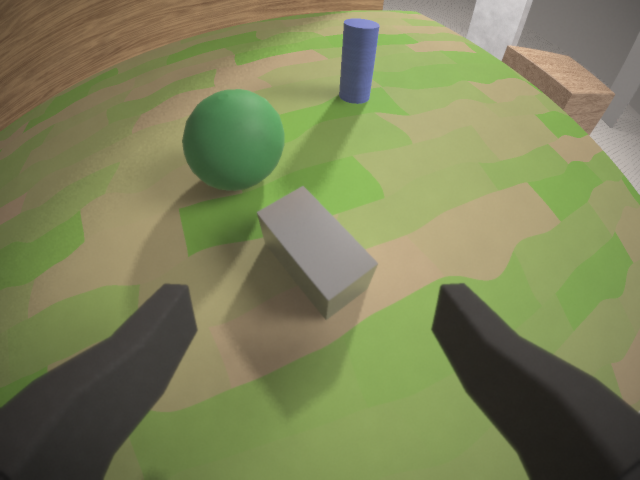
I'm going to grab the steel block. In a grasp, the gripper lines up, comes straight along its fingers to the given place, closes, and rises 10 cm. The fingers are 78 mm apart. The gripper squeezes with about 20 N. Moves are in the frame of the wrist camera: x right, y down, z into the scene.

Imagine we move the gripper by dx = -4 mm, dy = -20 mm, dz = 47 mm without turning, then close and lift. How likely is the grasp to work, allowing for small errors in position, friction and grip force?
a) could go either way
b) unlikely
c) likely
c

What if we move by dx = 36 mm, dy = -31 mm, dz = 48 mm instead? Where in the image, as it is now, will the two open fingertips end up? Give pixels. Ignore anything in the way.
(308, 221) and (465, 223)

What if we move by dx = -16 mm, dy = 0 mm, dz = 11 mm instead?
(168, 300) and (382, 303)

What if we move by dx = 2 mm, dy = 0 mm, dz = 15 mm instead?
(213, 300) and (425, 300)

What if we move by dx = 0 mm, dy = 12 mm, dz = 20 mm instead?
(215, 328) and (415, 327)
